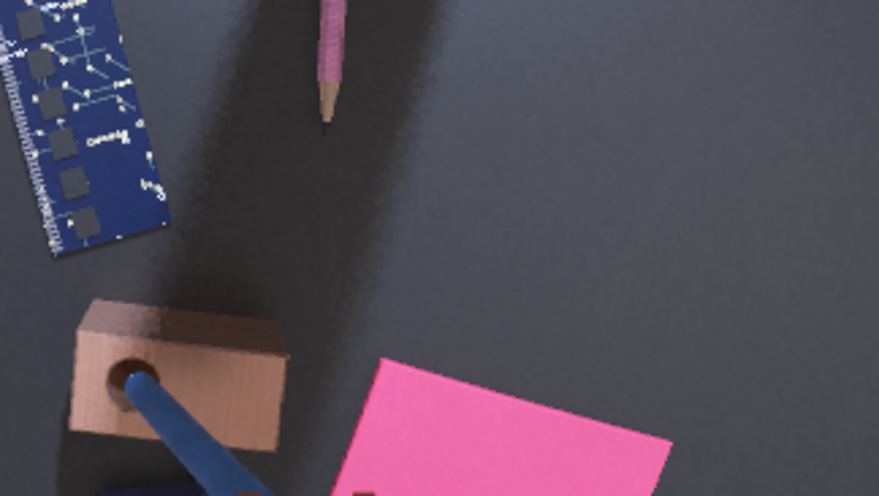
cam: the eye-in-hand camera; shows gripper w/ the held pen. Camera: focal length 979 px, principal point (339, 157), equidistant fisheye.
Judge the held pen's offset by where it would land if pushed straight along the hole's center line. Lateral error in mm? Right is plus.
-1.8 mm
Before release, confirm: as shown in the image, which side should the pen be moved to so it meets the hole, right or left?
Right
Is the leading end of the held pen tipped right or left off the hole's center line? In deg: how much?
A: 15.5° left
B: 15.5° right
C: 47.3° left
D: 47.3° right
A
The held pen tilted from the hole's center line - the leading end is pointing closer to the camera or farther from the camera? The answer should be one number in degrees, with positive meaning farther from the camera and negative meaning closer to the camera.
5.2
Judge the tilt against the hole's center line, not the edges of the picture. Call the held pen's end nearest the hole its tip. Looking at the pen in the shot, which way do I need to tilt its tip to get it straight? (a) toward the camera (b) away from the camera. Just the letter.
a
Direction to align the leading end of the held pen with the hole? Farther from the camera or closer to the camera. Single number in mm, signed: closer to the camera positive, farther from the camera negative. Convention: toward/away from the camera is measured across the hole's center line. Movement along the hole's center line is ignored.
-6.0
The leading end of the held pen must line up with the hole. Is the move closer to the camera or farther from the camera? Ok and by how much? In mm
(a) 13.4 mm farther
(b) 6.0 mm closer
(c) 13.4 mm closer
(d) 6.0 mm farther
d
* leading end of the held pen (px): (128, 375)
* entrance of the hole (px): (133, 385)
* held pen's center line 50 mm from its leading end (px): (174, 425)
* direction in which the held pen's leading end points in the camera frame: [-0.41, -0.03, 0.91]
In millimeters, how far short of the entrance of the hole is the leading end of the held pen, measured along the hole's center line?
Can't tell exactly from this far: roughly 0 to 26 mm. A closer look would help.
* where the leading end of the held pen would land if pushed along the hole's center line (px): (131, 365)
